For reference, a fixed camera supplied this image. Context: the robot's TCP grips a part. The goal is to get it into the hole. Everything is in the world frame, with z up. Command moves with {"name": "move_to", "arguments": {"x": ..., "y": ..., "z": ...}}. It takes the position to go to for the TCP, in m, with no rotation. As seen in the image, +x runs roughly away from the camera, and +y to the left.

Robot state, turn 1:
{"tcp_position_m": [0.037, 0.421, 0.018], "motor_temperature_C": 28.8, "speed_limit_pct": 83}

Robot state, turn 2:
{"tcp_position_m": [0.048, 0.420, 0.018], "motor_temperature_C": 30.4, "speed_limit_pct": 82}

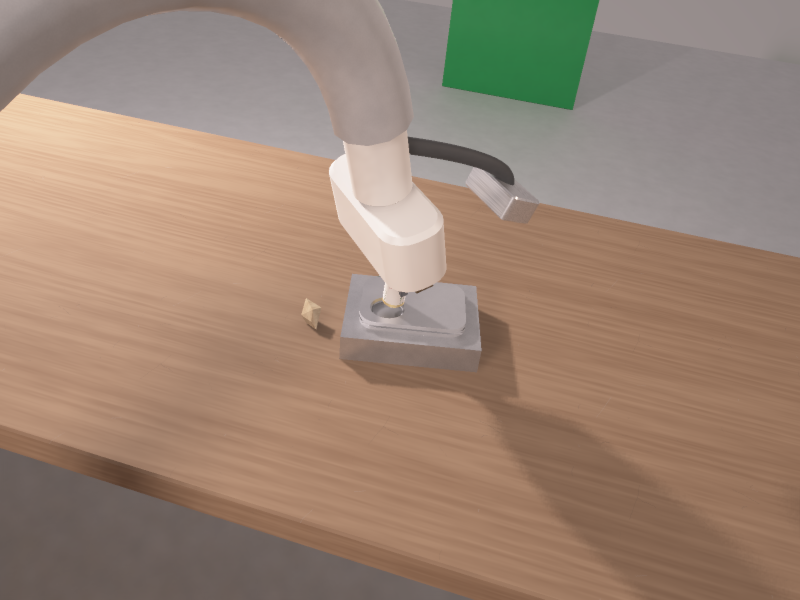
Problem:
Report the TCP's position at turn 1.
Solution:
[0.037, 0.421, 0.018]
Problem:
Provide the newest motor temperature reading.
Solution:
30.4 C
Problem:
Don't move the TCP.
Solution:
{"name": "move_to", "arguments": {"x": 0.048, "y": 0.420, "z": 0.018}}
